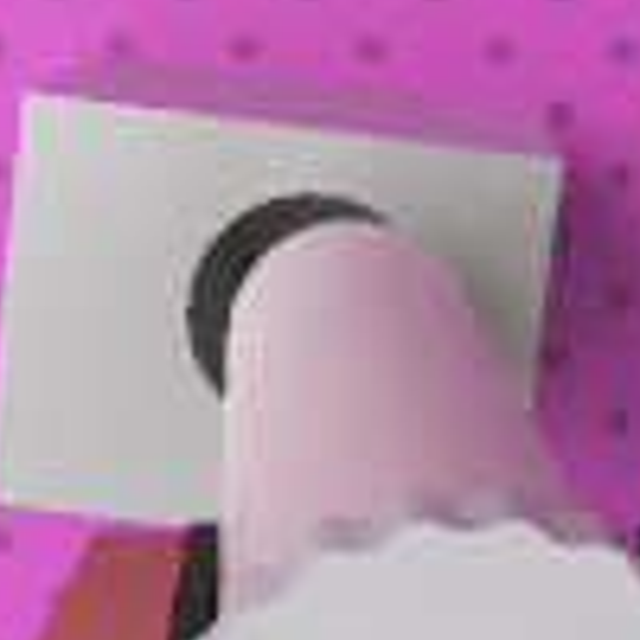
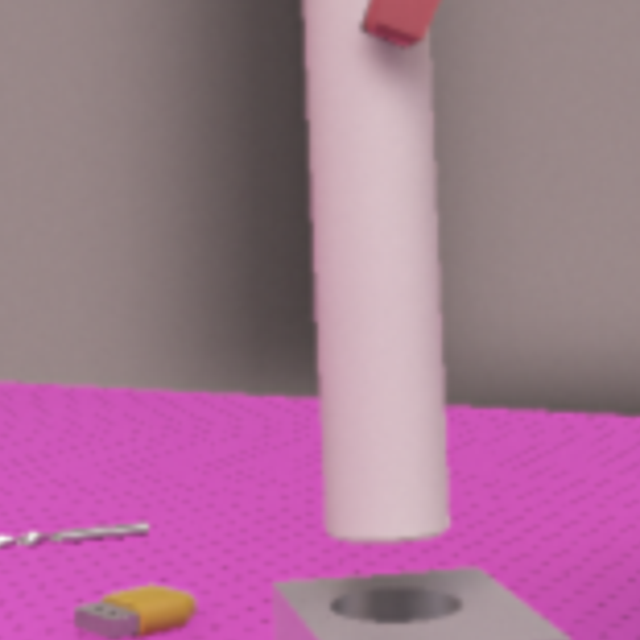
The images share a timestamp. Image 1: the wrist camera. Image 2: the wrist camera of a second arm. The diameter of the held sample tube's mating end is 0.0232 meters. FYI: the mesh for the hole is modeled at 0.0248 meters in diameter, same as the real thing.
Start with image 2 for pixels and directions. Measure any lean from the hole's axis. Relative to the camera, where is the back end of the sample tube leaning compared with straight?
Away from the camera
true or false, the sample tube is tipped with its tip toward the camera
true
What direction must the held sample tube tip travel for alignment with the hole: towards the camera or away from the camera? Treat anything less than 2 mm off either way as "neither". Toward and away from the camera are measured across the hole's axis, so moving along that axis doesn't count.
Towards
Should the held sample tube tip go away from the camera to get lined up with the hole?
No
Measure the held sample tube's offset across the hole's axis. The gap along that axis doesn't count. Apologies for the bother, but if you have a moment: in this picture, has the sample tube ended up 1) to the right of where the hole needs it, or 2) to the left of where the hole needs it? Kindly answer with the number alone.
2
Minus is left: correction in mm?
1.4 mm
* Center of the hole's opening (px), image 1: (310, 315)
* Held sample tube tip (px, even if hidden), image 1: (350, 339)
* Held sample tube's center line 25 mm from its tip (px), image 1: (362, 389)
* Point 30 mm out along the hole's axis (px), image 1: (296, 372)
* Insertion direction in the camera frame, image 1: [-0.04, -0.10, 0.99]
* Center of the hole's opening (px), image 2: (396, 604)
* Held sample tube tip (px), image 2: (387, 533)
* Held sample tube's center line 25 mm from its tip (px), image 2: (382, 400)
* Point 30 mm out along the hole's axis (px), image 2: (394, 444)
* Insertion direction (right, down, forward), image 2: [0.01, 1.00, 0.06]
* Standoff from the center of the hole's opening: 12.5 mm
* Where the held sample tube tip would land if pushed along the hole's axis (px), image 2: (388, 599)
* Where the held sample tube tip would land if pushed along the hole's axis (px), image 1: (353, 316)
